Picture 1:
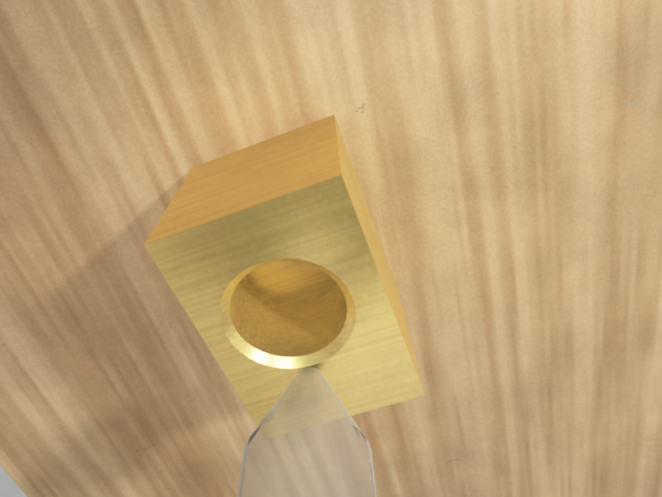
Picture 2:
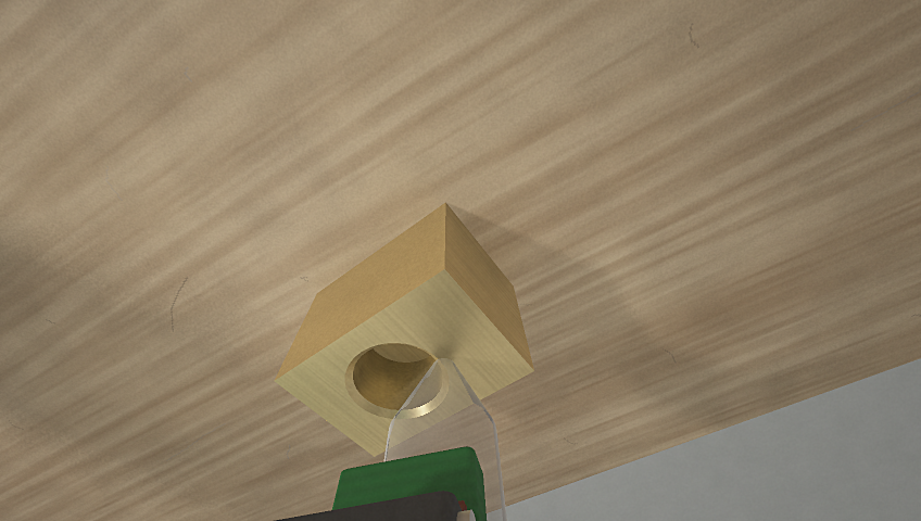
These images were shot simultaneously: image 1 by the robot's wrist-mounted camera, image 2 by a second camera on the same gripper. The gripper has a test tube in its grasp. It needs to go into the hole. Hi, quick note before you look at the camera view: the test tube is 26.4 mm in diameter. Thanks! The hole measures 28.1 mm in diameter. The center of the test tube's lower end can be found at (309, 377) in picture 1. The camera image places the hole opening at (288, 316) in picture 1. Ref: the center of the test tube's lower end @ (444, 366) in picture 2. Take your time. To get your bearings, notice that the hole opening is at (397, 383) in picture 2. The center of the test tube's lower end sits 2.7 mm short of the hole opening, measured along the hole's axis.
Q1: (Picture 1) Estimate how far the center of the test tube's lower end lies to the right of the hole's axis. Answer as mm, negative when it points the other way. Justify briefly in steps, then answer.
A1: Tip at (309, 377), hole at (288, 316)
Gap along the axis ≈ 2.7 mm
Pushed straight in, it lands at (309, 369)
Its miss has a component of 23.5 px to the right
Scale that way ≈ 4.11 px/mm
Offset = 23.5 / 4.11 = 5.7 mm
=> 5.7

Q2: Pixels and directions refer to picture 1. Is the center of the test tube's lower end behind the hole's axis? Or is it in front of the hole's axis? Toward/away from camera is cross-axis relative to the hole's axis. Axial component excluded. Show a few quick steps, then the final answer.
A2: Picture 1: tip at (309, 377), hole at (288, 316)
Picture 2: tip at (444, 366), hole at (397, 383)
Let g be the gap along the axis, d the offset away from picture 1's camera, and s the offset to the right in picture 1
s ≈ 5.7 mm
In picture 1 it looks 14.4 mm out along the axis: 0.6 g + 0.8 d - 0.03 s = 14.4
In picture 2 it looks -6.1 mm out along the axis: 0.71 g - 0.27 d - 0.65 s = -6.1
Solving: g = 2.8 mm, d = 16.1 mm
=> behind
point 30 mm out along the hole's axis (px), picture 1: (280, 415)
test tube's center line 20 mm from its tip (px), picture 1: (307, 443)
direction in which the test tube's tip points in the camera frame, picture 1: [-0.02, -0.48, 0.88]
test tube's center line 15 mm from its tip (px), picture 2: (443, 406)
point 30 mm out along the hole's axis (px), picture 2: (384, 473)
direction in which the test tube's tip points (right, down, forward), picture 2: [-0.02, -0.49, 0.87]
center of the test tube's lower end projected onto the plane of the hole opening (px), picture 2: (444, 360)

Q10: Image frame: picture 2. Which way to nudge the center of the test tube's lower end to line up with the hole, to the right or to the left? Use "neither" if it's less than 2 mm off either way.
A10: left

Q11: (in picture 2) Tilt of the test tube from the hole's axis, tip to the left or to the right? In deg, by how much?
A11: 0°
